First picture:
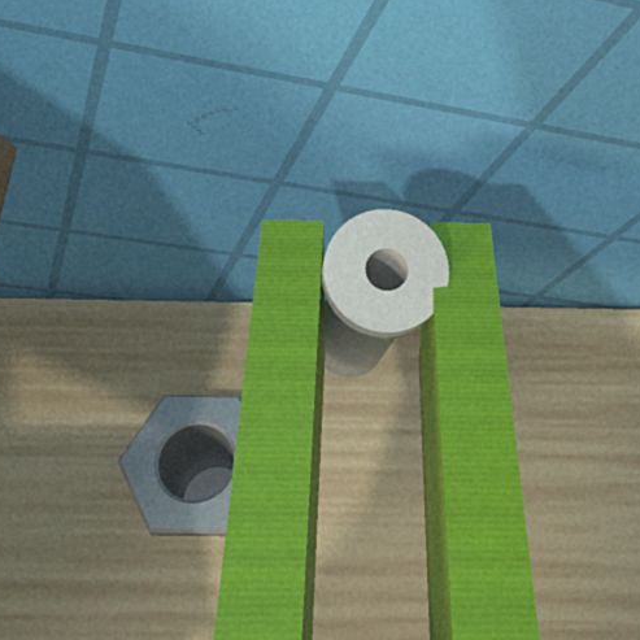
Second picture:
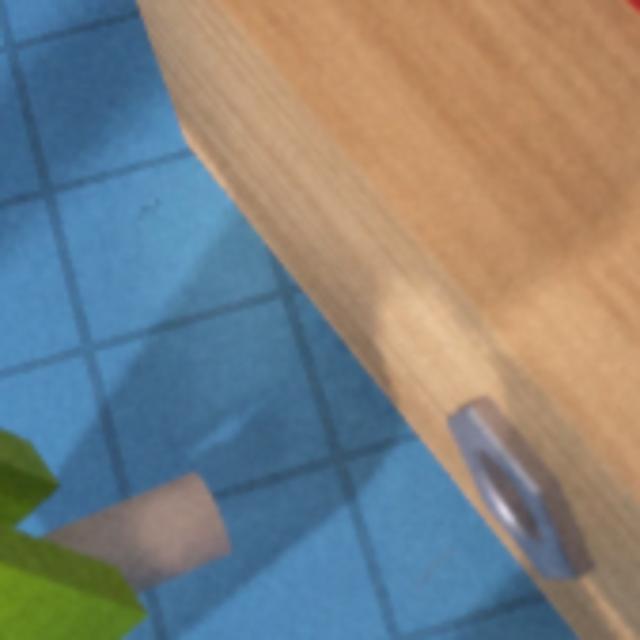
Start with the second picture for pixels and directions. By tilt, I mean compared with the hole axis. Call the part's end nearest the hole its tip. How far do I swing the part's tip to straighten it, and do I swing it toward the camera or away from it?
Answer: 4.3°, toward the camera
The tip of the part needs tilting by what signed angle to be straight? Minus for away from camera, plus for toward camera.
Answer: +4.3°
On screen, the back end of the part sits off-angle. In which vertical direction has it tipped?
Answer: Up
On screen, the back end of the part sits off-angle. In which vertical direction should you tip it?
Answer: Down
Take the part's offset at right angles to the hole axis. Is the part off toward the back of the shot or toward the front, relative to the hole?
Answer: Toward the back
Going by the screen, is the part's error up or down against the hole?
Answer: The error is up on the screen.
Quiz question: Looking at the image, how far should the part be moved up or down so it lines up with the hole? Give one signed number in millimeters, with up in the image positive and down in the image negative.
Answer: -12.1 mm
